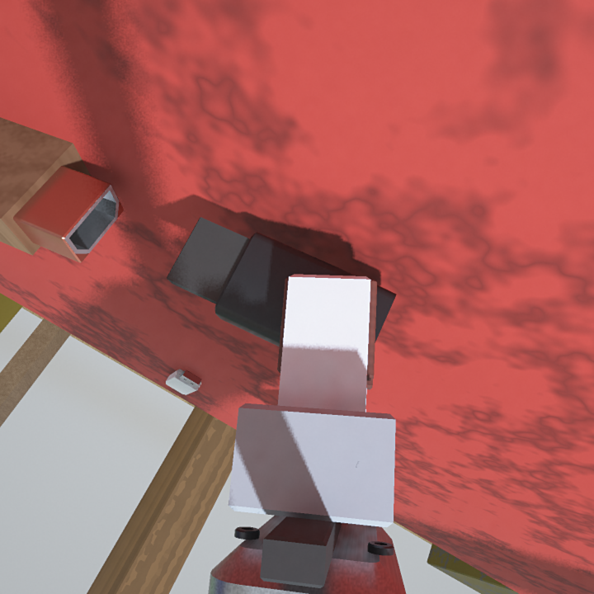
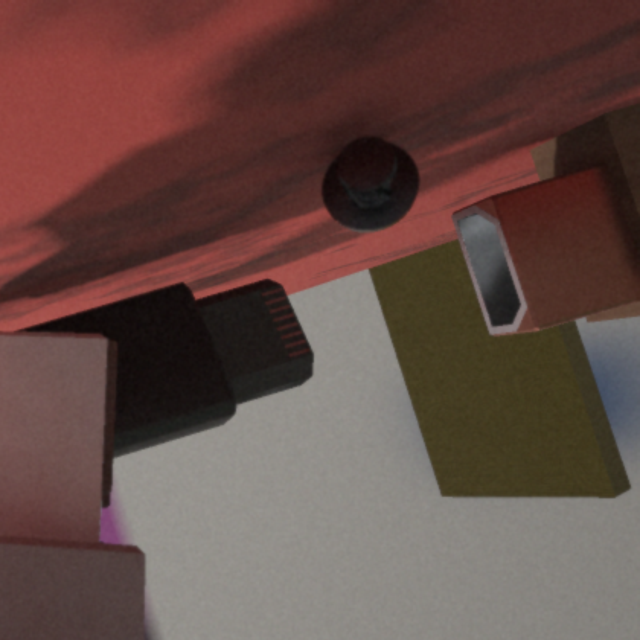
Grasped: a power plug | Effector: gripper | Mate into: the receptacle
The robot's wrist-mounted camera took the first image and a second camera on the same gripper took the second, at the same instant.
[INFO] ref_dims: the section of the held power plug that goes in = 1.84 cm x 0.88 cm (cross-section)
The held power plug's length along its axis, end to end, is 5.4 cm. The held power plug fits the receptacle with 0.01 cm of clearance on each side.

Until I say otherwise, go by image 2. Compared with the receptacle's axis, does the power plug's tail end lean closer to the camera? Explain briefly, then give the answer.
If it were straight, the power plug would be seen about 72° from end-on
It's seen about 65° from end-on
Its tail end leans 72 - 65 = 7° closer to the camera, so its leading end points farther from the camera
=> Yes
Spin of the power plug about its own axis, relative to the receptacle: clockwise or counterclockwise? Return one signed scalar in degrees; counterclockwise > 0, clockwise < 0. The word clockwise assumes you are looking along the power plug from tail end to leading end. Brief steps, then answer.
Across its leading end, its midline runs from (267, 279) to (311, 377)
Matched to the receptacle, that would run from (272, 275) to (305, 380)
So it's rolled about 15° counterclockwise
=> 15
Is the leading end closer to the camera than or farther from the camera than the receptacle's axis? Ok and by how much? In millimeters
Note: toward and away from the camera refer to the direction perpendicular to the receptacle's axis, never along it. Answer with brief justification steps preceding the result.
Image 2: leading end at (289, 327), receptacle at (490, 269)
Image 1: leading end at (187, 252), receptacle at (96, 223)
Let g be the gap along the axis, d the offset away from image 2's camera, and s the offset downward in image 2
s ≈ -0.1 mm
In image 2 it looks 29.4 mm out along the axis: 0.86 g + 0.51 d = 29.4
In image 1 it looks 23.3 mm out along the axis: 0.8 g - 0.54 d - 0.26 s = 23.3
Solving: g = 31.8 mm, d = 4.0 mm
=> 4.0 mm farther
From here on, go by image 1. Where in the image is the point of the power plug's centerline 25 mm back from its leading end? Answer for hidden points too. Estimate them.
(271, 290)
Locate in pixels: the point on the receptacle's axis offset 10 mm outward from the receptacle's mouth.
(124, 234)
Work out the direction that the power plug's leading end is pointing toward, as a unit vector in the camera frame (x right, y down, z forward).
[-0.90, -0.41, 0.14]
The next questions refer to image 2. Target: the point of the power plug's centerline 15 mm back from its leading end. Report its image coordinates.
(205, 352)
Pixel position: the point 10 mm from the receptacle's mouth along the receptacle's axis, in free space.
(429, 287)
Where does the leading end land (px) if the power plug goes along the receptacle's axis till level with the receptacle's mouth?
(476, 272)
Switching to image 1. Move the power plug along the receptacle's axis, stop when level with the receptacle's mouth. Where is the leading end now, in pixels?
(90, 214)
